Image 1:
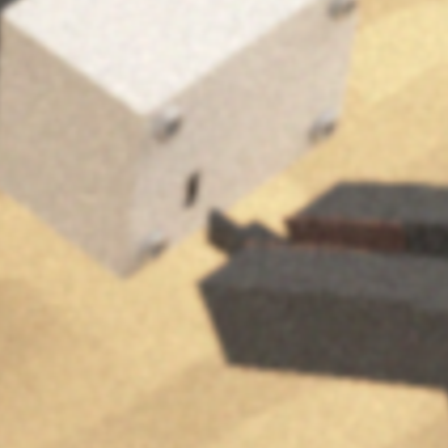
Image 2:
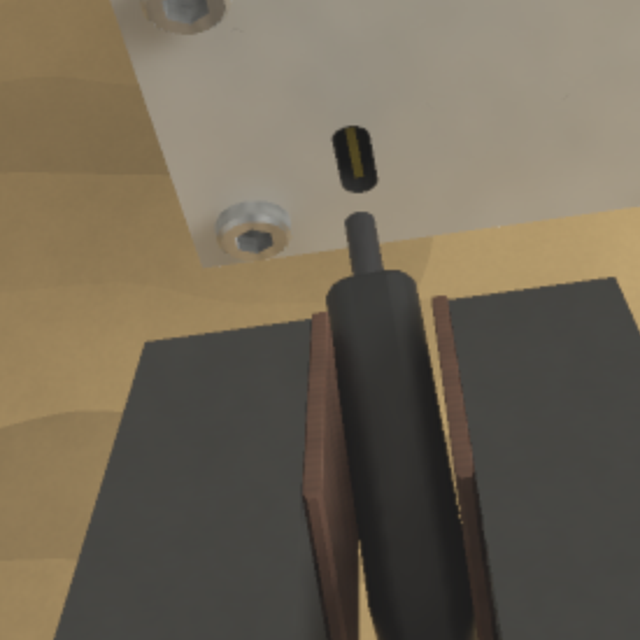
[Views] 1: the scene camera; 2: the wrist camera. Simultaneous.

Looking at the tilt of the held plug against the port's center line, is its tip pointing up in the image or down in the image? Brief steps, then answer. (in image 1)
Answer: Tip at [209, 225]
10 mm back along its center line: [255, 253]
If it were straight, that would be at [253, 256]
The difference has a component of 3.4 px up in the image
At about 6.01 px/mm, that's 3.4 / 6.01 = 0.6 mm
Its back end leans asin(0.6 / 10) = 3° that way, so its tip points down in the image
Final answer: down
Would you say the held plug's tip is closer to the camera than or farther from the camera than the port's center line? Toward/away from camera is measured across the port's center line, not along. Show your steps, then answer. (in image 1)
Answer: Image 1: tip at [209, 225], port at [192, 190]
Image 2: tip at [363, 240], port at [355, 160]
Let g be the gap along the axis, d the offset away from image 1's camera, and s the offset downward in image 1
s ≈ 3.0 mm
In image 1 it looks 5.9 mm out along the axis: 0.9 g + 0.44 d = 5.9
In image 2 it looks -0.1 mm across the axis (right is positive): 0.65 d - 0.76 s = -0.1
Solving: g = 4.9 mm, d = 3.4 mm
Final answer: farther
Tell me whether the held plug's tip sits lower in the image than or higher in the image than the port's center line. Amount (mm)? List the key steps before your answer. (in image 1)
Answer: Tip at [209, 225], port at [192, 190]
Gap along the axis ≈ 4.9 mm
Pushed straight in, it lands at [188, 209]
Its miss has a component of 18.1 px down in the image
Scale that way ≈ 5.96 px/mm
Offset = 18.1 / 5.96 = 3.0 mm
Final answer: lower, 3.0 mm
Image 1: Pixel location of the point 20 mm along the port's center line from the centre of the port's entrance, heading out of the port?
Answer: [279, 253]
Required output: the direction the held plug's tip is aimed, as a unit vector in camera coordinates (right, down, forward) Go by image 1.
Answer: [-0.68, -0.53, 0.50]
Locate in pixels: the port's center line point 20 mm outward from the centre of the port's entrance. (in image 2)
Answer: [378, 367]
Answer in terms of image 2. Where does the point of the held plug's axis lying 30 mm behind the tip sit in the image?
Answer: [417, 571]
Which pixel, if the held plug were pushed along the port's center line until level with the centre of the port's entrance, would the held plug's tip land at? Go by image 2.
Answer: [358, 193]
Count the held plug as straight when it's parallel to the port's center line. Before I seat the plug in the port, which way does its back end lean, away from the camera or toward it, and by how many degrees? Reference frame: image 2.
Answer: Toward the camera, by 2 degrees.
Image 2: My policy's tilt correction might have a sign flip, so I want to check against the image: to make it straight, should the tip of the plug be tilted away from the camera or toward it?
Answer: The tip should be tilted toward the camera.
